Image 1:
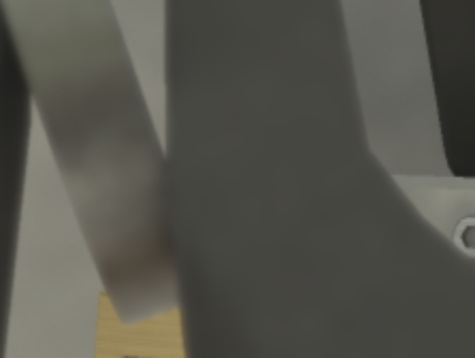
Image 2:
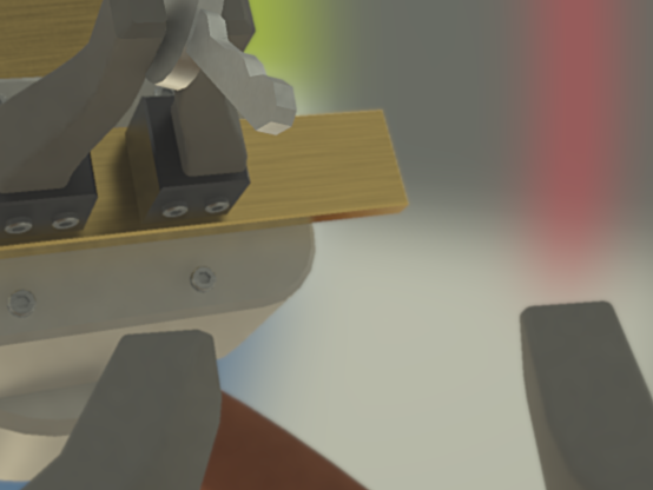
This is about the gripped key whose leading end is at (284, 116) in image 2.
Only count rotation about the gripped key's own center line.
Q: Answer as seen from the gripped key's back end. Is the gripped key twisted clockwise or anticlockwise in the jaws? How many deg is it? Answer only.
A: Anticlockwise, 16°
